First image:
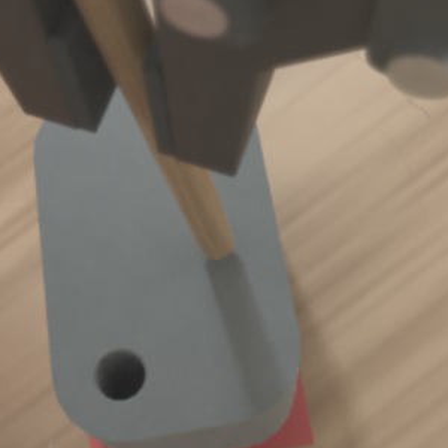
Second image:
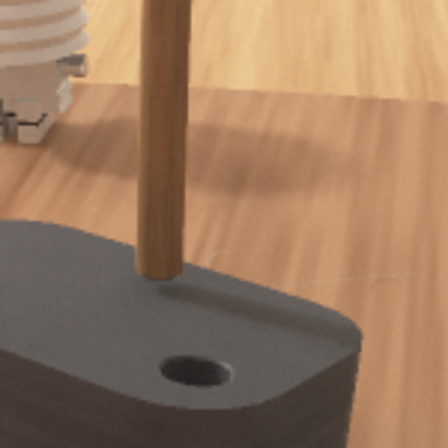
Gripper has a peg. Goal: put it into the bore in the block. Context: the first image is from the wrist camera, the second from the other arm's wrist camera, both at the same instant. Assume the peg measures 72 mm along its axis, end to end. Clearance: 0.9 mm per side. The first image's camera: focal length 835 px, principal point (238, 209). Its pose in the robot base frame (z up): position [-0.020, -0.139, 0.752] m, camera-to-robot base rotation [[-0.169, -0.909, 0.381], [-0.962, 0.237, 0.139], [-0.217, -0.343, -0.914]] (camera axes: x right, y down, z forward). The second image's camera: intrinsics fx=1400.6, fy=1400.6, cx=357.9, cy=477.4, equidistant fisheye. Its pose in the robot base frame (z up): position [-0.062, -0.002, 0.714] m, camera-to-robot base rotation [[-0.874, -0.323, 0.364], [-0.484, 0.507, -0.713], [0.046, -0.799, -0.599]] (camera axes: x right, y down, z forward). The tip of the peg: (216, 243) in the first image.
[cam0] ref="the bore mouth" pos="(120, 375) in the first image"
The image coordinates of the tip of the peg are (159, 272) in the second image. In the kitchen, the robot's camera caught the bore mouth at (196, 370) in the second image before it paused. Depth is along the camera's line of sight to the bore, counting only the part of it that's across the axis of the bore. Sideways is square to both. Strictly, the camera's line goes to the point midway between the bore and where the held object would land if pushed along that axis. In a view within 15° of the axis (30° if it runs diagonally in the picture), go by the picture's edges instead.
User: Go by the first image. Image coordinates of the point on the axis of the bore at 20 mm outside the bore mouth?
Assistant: (93, 343)
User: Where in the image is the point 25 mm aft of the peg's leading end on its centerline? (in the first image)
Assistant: (186, 173)
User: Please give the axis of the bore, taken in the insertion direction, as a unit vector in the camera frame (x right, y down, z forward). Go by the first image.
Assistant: [0.03, 0.38, 0.92]
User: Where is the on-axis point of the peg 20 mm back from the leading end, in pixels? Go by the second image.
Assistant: (163, 106)
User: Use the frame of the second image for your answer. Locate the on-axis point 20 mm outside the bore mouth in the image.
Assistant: (216, 180)
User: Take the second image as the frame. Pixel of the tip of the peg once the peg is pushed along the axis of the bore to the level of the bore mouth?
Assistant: (158, 286)
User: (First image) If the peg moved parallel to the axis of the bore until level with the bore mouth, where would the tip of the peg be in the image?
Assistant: (217, 247)
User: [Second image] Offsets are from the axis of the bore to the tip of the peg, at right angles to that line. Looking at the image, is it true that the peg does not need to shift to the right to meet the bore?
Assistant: No
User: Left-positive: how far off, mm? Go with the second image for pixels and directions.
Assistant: 4.9 mm
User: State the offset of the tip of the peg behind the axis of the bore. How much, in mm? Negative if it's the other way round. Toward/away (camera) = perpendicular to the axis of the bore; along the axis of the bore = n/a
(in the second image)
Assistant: 23.4
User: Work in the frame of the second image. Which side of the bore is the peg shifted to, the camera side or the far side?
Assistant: The far side, 23.4 mm.
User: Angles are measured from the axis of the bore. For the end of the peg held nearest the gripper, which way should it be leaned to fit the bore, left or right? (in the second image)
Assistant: right
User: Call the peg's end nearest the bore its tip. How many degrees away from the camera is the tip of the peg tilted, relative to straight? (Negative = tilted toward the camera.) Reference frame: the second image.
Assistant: 3.8°
